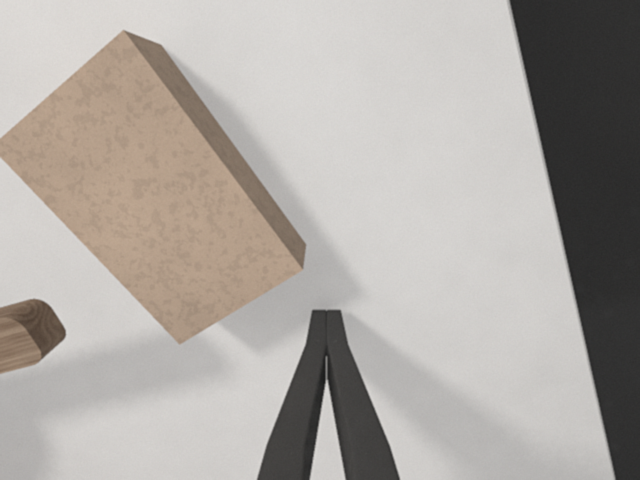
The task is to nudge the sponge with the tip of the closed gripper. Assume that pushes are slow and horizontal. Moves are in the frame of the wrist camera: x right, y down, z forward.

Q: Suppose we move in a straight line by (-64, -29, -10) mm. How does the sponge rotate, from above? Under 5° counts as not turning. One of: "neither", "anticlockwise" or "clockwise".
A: clockwise

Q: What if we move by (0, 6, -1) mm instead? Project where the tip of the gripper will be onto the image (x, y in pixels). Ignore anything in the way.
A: (326, 338)

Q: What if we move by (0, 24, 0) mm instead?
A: (326, 371)
